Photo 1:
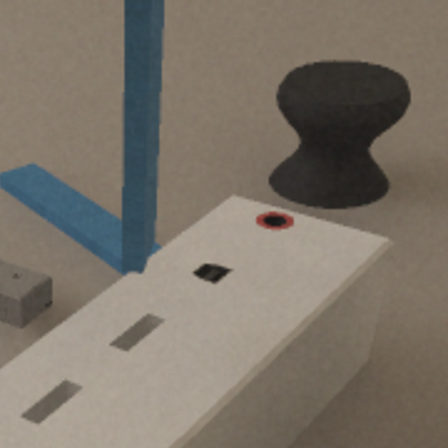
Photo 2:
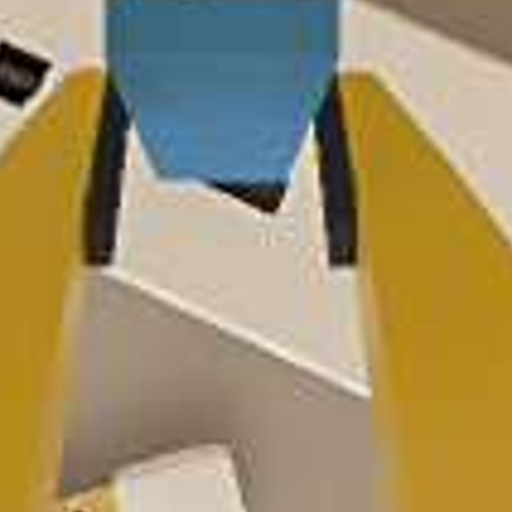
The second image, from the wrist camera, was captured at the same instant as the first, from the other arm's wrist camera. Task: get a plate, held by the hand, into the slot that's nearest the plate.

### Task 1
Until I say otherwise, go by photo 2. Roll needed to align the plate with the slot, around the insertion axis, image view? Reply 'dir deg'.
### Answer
cw 23.8
